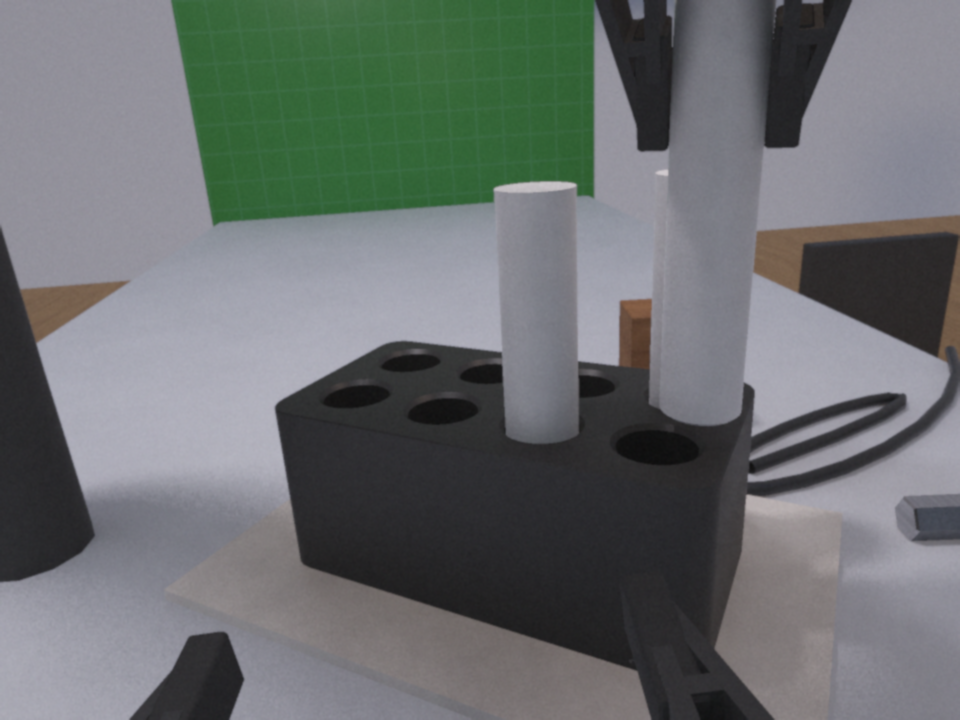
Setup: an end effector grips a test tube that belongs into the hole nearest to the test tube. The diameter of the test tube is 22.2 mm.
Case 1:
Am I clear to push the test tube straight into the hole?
Not yet. Shift the test tube 11 mm left and 7 mm towards the camera. Then guide it straight in.
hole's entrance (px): (656, 442)
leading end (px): (699, 409)
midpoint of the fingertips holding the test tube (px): (716, 137)
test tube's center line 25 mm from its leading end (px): (704, 326)
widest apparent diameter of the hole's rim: 84 px
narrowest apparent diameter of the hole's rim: 37 px
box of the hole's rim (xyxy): [615, 425, 699, 462]
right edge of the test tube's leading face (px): (736, 412)
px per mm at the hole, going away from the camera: 1.6
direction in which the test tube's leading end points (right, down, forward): [0.06, 0.93, 0.37]
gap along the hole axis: 8 mm
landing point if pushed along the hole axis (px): (698, 434)
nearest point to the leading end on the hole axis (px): (657, 418)
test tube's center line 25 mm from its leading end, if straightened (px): (704, 325)
